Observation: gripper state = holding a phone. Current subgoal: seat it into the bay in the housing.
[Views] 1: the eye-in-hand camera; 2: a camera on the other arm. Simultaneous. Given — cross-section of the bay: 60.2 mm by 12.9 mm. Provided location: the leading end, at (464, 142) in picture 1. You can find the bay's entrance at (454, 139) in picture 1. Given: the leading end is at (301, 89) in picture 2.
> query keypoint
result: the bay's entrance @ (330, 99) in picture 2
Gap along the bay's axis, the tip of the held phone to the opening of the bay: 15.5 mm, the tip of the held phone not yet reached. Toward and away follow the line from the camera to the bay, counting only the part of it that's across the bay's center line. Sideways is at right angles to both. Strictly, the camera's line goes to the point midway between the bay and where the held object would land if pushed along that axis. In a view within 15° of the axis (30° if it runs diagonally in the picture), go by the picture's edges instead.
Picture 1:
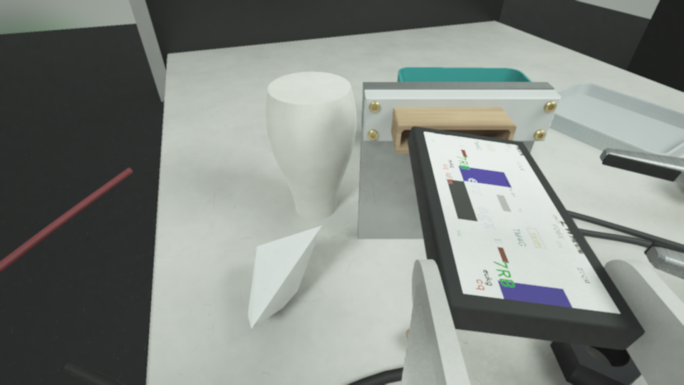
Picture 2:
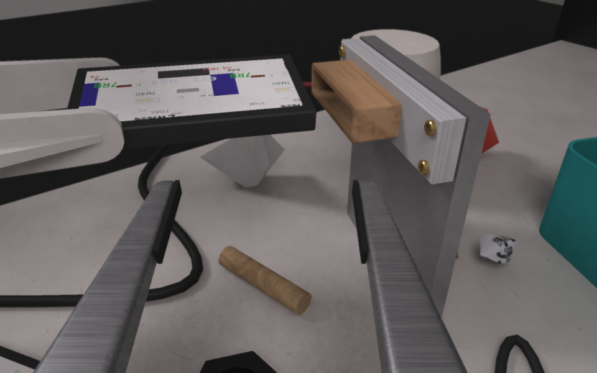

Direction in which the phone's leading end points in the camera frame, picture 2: [0.98, -0.12, 0.19]
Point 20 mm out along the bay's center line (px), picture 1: (463, 159)
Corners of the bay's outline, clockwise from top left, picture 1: (401, 129), (511, 129), (505, 149), (399, 149)

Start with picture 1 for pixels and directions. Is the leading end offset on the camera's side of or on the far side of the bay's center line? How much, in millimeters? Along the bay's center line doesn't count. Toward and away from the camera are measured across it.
6 mm to the camera's side

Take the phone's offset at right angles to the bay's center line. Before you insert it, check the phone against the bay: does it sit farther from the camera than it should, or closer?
Closer
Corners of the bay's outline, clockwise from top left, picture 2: (313, 68), (353, 111), (351, 137), (312, 90)
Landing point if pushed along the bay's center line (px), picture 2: (331, 86)
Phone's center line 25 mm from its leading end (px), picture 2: (250, 93)

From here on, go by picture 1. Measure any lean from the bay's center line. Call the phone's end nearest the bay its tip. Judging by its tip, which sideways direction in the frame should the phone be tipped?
Left
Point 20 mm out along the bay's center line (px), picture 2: (292, 104)
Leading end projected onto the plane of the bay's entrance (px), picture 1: (457, 128)
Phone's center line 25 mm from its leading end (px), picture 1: (476, 170)

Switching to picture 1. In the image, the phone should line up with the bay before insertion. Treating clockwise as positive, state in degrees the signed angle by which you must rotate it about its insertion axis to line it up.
-8°

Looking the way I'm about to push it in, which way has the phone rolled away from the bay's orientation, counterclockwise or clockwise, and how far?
Clockwise, 8°.

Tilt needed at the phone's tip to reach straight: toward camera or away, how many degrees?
Toward, 2°

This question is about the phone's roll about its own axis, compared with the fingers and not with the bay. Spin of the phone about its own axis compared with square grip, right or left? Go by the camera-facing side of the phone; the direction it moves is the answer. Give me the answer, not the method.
Right

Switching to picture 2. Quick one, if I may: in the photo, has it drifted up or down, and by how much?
Up, 7 mm
